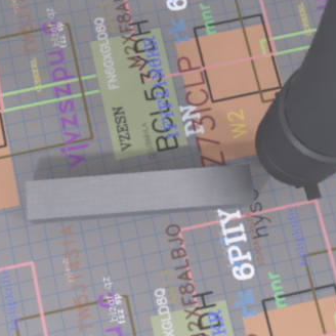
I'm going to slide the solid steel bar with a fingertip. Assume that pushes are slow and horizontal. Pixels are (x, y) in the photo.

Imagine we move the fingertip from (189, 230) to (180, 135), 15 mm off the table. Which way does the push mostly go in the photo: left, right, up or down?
up

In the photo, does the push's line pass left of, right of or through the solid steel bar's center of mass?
Right of it

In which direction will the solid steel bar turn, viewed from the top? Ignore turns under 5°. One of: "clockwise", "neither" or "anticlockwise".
anticlockwise
